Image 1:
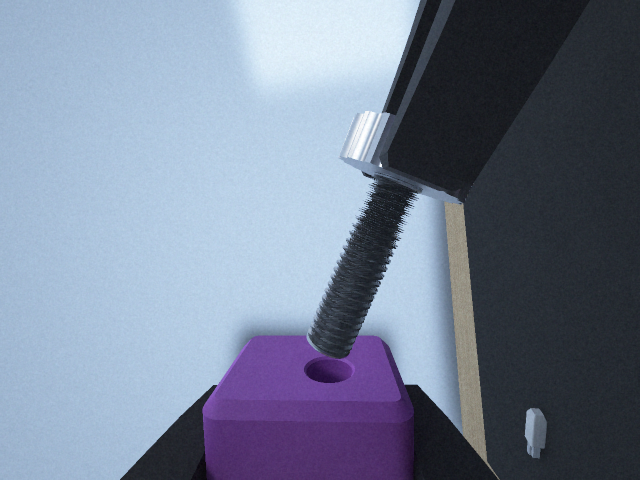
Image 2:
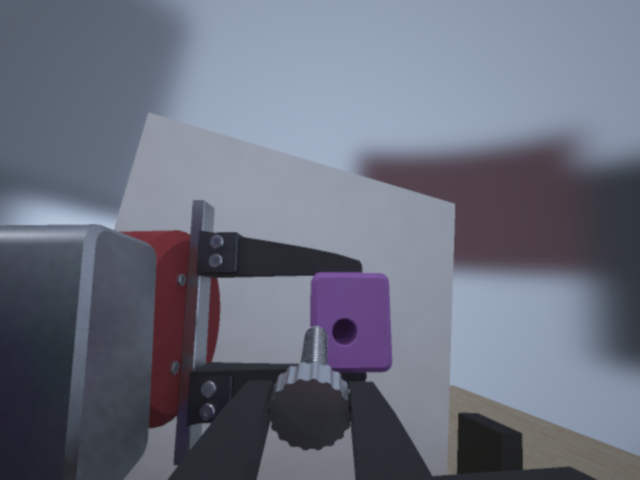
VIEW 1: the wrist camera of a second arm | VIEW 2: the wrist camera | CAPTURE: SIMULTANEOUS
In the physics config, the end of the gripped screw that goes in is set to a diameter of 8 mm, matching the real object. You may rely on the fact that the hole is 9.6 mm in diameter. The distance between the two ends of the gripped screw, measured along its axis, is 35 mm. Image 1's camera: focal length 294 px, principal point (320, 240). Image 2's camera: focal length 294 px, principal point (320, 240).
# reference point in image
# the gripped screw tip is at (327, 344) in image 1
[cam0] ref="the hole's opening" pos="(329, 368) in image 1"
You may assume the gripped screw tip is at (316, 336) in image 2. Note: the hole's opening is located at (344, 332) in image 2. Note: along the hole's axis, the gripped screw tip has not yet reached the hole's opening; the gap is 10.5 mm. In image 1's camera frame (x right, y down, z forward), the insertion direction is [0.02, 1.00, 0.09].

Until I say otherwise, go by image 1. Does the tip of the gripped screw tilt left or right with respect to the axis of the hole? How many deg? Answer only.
23° left

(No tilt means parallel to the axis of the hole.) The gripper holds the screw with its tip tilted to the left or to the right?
The tip is tilted to the left.

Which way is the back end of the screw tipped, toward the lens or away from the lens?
Toward the lens

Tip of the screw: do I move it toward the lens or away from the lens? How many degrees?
Toward the lens, 6°

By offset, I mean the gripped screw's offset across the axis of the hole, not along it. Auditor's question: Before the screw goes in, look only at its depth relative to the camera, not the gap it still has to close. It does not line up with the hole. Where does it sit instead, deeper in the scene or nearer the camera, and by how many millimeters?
Nearer the camera, 11 mm

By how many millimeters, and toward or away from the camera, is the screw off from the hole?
11 mm toward the camera.
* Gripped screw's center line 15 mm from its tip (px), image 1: (362, 263)
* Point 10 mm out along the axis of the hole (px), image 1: (328, 321)
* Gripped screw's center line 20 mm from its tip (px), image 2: (312, 373)
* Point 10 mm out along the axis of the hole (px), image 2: (348, 335)
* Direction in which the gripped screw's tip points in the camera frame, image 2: [0.03, -0.20, 0.98]
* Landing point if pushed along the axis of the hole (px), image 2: (314, 332)
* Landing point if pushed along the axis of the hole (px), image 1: (328, 403)

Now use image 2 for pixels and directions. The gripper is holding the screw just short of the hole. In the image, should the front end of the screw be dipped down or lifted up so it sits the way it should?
down

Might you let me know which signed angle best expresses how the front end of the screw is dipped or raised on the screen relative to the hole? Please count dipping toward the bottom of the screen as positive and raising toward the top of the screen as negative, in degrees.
-23°

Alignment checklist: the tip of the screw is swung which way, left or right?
right

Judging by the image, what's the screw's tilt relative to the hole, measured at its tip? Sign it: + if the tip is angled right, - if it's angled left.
5°
